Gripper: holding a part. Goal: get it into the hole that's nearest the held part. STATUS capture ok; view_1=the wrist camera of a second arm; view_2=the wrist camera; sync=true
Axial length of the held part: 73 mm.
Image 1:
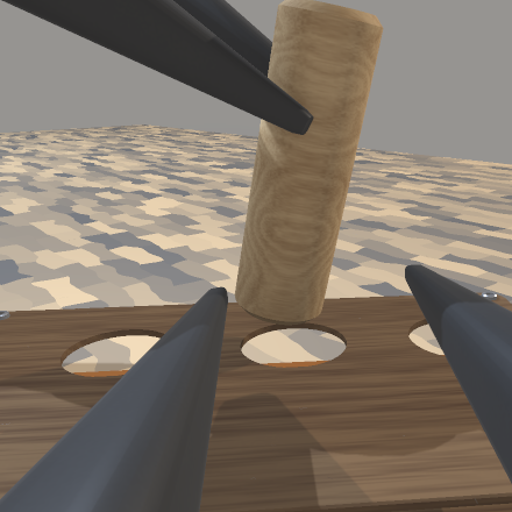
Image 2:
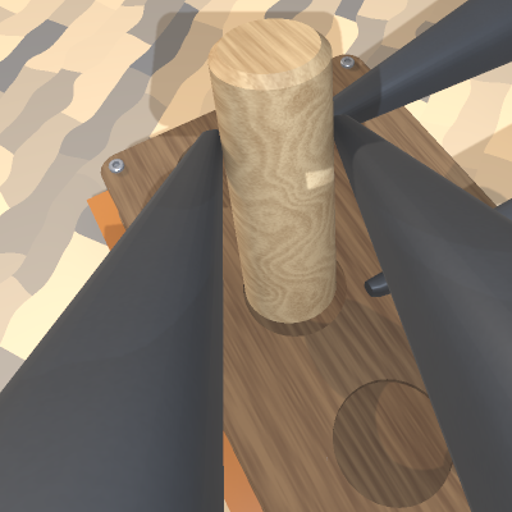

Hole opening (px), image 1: x=293, y=343
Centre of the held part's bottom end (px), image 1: x=277, y=307
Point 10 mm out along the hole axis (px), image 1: x=292, y=308
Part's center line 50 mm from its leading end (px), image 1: x=312, y=116
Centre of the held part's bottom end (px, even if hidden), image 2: x=291, y=288
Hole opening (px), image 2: x=294, y=286
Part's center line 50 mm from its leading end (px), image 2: x=277, y=140
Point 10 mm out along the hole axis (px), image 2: x=294, y=269
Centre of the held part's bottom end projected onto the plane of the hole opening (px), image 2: x=291, y=303
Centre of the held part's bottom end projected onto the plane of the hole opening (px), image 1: x=278, y=338

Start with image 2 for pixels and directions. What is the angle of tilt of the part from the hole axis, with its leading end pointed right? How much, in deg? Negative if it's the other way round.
1

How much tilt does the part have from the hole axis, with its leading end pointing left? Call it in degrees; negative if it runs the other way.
-1

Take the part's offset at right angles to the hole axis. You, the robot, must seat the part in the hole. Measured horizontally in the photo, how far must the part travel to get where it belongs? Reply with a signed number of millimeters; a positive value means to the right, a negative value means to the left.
+1 mm

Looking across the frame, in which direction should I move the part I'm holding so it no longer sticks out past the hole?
To the right.

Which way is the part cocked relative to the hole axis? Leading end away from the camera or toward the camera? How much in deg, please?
Toward, 12°

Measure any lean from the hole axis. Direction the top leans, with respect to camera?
Away from the camera.

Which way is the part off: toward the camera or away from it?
Toward the camera, 5 mm.

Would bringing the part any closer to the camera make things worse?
Yes
